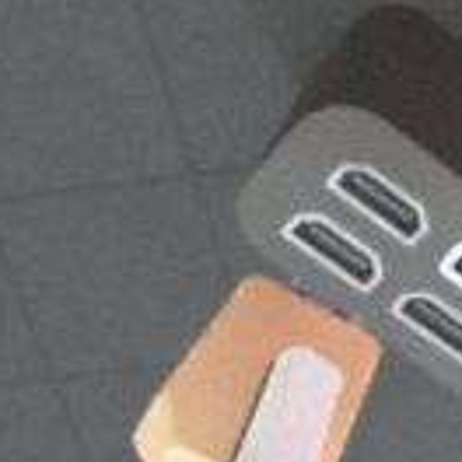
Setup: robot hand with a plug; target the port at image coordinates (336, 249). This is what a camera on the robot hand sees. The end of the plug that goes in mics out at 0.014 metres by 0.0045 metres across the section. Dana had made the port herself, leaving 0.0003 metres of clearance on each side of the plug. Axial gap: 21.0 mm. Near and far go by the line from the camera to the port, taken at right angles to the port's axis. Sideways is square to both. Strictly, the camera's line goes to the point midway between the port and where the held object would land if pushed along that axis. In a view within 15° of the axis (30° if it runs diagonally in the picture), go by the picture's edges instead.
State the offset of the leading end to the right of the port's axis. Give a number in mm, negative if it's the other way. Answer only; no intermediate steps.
+0.6
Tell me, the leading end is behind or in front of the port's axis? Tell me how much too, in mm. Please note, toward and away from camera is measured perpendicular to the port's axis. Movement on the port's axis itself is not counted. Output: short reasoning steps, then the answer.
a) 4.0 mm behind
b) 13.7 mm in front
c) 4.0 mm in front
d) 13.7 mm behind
Leading end at [318, 304], port at [336, 249]
Gap along the axis ≈ 21.0 mm
Pushed straight in, it lands at [348, 230]
Its miss has a component of 22.1 px toward the viewer
Scale that way ≈ 5.48 px/mm
Offset = 22.1 / 5.48 = 4.0 mm
=> c
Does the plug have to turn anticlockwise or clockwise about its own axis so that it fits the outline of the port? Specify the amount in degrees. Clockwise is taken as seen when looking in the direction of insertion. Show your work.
Across its leading end, its midline runs from [274, 280] to [363, 329]
Matched to the port, that would run from [278, 273] to [358, 335]
So it's rolled about 10° anticlockwise
=> Clockwise, 10°
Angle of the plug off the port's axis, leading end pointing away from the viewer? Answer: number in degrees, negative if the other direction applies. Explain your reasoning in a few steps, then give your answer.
If it were straight, the plug would be seen about 36° from end-on
It's seen about 25° from end-on
Its rear end leans 36 - 25 = 11° toward the viewer, so its leading end points away from the viewer
=> +11
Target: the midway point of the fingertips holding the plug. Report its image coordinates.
[268, 407]
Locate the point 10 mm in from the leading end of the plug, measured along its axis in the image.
[302, 333]
